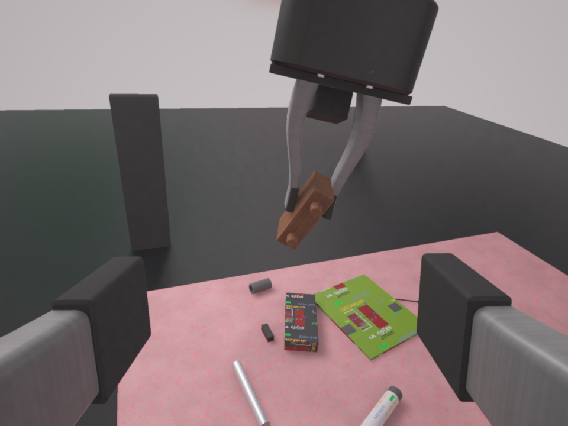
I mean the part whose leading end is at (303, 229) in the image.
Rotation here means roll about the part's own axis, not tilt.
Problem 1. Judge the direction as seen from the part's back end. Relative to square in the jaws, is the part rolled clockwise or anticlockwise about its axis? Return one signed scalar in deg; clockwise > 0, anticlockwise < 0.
-18.0

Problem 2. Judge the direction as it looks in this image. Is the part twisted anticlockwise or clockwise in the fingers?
clockwise

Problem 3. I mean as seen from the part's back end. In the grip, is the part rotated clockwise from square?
no
